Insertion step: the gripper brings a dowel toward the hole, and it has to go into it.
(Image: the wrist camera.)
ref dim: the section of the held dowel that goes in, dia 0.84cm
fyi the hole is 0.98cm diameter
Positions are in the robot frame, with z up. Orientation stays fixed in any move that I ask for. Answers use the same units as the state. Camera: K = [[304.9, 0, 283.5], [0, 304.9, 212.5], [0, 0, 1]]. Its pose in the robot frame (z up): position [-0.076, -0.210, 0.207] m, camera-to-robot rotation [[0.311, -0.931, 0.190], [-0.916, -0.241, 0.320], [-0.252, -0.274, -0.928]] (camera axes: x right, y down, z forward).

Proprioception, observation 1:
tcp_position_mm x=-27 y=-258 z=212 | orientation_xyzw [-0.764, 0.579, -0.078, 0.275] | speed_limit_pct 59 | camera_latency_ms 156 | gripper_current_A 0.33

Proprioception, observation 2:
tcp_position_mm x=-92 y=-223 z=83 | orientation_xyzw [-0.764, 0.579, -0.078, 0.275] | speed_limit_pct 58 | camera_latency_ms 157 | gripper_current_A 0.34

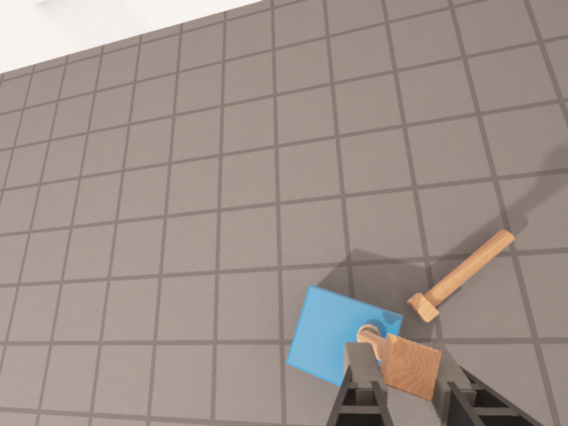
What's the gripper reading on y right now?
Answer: -223 mm
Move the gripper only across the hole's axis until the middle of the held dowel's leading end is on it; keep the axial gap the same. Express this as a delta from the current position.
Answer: x=1 y=-2 z=0
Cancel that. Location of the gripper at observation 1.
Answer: x=-27 y=-258 z=212
